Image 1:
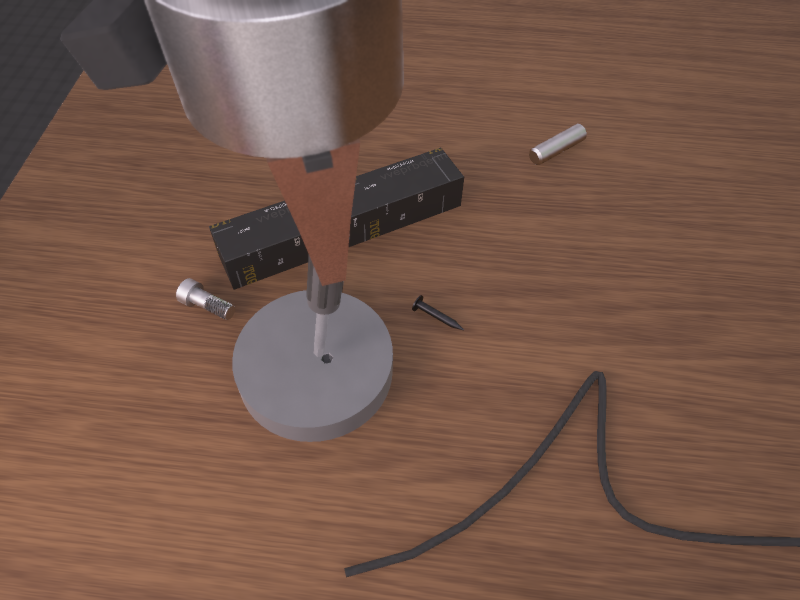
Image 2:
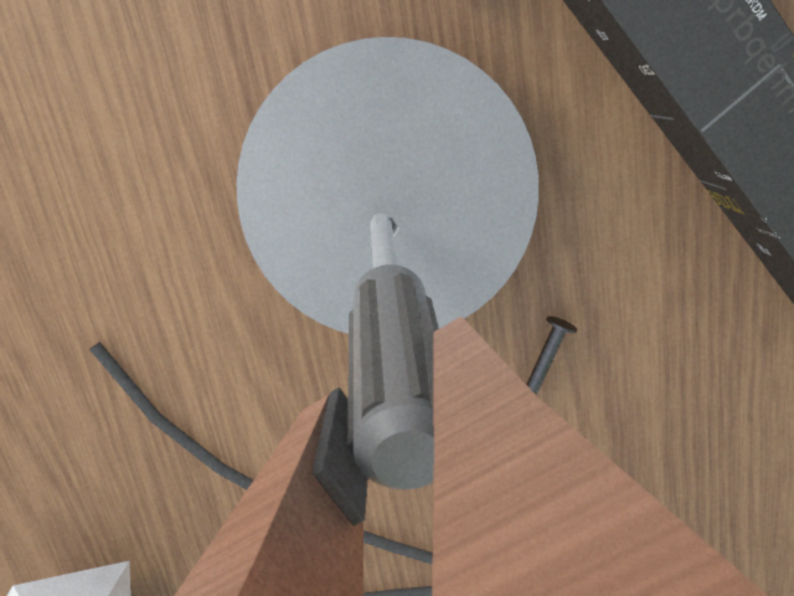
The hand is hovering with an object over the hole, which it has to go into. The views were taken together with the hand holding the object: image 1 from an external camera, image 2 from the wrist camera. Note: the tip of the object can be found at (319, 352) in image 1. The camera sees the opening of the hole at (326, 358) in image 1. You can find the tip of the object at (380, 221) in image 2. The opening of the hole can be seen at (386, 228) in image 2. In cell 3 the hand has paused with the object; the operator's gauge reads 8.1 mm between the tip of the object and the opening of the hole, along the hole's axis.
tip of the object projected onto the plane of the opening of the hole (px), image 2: (380, 216)

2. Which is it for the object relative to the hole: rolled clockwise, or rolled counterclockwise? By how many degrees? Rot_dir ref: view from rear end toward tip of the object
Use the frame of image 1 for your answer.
counterclockwise, 1.3°

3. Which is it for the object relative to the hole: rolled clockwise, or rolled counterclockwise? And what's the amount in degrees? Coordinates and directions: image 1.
counterclockwise, 1.3°
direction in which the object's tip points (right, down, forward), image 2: [-0.06, -0.45, 0.89]
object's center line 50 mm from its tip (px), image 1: (323, 308)
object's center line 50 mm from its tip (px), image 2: (388, 286)
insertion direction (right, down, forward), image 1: [-0.01, 0.58, 0.81]
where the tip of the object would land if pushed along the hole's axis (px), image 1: (320, 359)
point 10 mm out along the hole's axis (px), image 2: (386, 234)

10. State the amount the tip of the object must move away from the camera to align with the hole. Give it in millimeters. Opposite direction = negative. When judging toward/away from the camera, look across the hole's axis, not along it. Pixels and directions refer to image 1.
0
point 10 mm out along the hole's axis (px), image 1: (325, 350)

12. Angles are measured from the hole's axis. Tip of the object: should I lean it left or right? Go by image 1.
Right.

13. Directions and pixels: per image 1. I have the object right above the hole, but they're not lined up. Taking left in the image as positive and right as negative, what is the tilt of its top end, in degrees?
-7.7°

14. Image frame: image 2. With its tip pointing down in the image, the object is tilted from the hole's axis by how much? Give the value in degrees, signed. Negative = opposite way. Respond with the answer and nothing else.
-7.4

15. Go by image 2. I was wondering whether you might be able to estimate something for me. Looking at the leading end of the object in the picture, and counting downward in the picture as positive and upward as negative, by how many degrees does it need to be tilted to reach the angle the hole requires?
+7.4°
